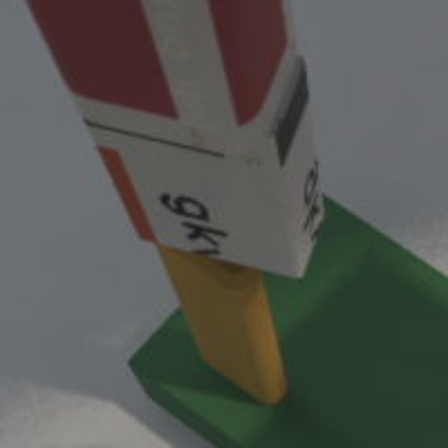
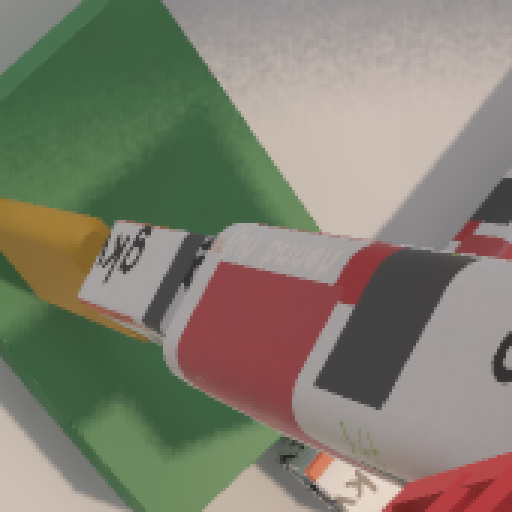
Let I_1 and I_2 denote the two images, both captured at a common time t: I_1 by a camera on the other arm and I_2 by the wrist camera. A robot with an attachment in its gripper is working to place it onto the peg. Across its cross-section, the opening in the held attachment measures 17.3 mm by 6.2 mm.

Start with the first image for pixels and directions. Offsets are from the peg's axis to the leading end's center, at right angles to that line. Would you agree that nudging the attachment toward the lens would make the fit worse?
Yes
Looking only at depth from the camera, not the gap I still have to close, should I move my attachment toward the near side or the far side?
Toward the far side.
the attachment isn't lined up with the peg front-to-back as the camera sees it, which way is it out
forward, toward the camera
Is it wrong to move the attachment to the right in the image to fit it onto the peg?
Yes
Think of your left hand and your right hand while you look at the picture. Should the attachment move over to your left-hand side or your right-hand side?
It should move over to the left-hand side.
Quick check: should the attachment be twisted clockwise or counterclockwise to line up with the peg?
clockwise
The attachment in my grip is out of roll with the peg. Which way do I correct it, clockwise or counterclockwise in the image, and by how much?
Clockwise, by 21°.
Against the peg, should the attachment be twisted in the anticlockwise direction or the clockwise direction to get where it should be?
clockwise
